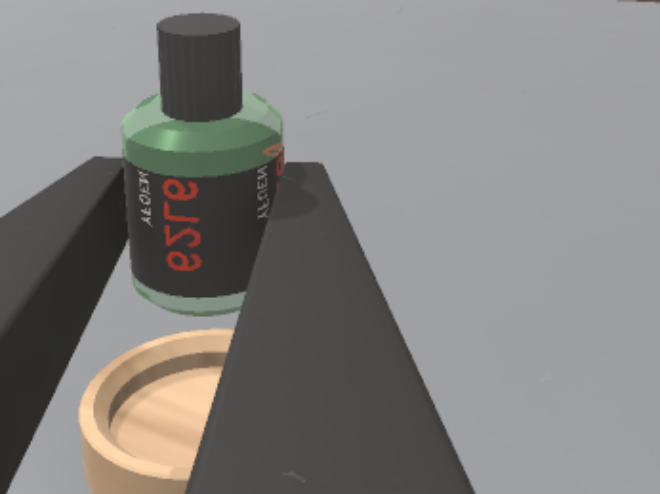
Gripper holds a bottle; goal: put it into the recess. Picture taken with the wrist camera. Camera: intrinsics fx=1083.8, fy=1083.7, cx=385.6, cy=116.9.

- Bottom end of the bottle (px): (209, 284)
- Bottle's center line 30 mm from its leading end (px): (201, 91)
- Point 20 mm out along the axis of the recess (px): (201, 279)
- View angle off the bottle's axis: 61°
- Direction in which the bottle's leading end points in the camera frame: [-0.02, 0.93, 0.36]
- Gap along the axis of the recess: 18.8 mm
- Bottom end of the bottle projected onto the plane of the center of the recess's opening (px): (214, 391)
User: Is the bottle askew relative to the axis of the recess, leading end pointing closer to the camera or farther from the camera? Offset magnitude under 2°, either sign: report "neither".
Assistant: neither
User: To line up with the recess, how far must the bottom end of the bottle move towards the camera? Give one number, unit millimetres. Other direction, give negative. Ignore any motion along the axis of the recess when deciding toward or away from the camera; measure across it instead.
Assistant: 0.6
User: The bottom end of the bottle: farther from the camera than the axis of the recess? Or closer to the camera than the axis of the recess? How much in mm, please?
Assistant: Farther, 0.6 mm
